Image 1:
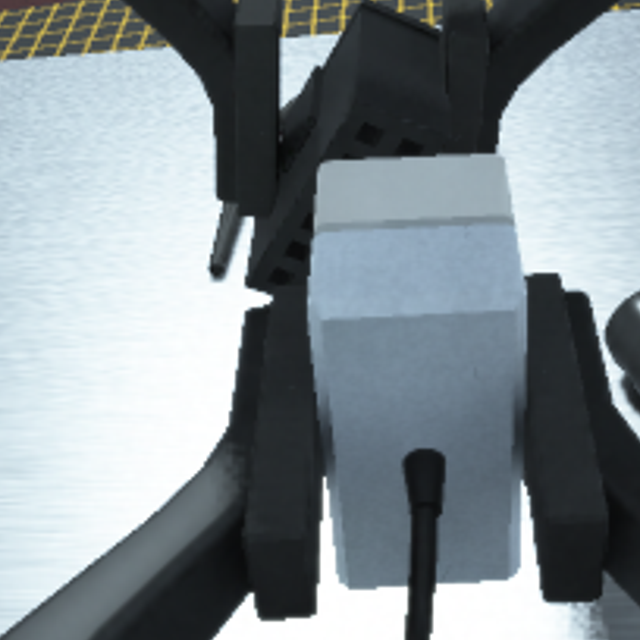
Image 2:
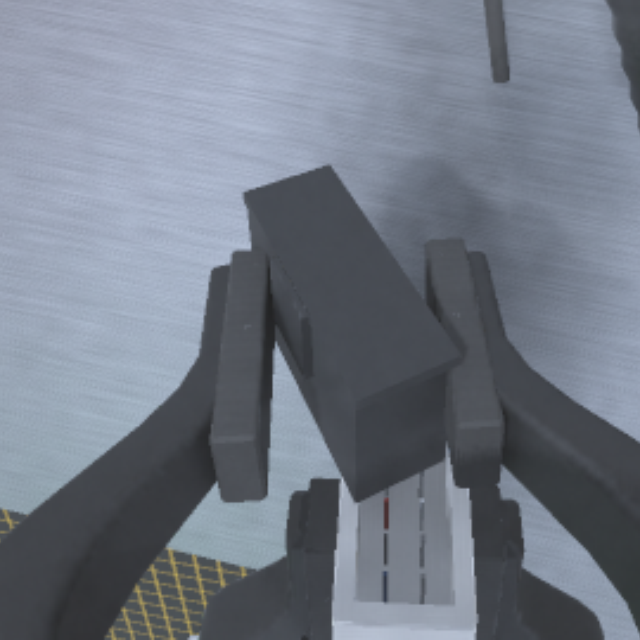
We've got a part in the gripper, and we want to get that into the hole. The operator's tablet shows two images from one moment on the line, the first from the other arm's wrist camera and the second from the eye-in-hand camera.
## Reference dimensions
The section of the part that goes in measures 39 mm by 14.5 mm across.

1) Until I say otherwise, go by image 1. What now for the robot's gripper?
Swing the part's rear end 2 degrees away from the camera, pivoting on its leading end. Turn it 29 degrees clockwise, as seen from its rear end. Move the part 10 mm right and 4 mm toward the camera. Then guide it straight in.
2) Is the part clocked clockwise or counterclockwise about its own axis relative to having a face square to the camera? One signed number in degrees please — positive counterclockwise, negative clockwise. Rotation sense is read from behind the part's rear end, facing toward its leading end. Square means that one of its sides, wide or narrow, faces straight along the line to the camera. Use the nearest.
+22
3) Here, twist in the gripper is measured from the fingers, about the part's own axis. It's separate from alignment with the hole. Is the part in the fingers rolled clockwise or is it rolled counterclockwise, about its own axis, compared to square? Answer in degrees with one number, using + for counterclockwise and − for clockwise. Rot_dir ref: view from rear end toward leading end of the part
+23
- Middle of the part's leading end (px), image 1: (342, 216)
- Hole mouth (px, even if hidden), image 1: (417, 303)
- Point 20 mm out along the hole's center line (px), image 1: (413, 202)
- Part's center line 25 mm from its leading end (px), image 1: (349, 112)
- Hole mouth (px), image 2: (404, 477)
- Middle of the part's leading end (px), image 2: (342, 375)
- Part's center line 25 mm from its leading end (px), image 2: (341, 269)
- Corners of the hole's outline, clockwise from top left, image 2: (364, 376), (445, 379), (455, 606), (353, 601)
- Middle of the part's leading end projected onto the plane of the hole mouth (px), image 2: (345, 456)
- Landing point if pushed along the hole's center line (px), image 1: (337, 328)
